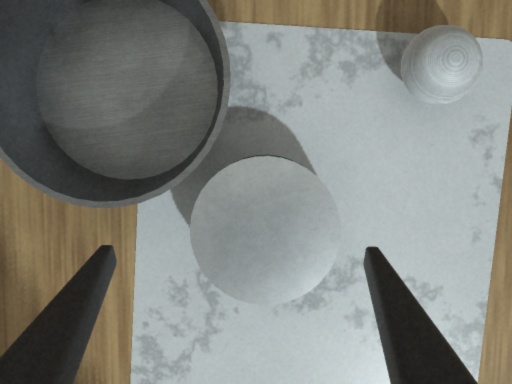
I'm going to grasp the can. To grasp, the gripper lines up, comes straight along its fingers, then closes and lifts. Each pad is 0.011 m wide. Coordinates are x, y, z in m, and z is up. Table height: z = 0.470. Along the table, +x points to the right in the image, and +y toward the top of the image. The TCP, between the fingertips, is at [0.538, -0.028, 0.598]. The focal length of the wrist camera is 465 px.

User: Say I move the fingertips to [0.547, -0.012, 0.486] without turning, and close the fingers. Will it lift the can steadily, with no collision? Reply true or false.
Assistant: true
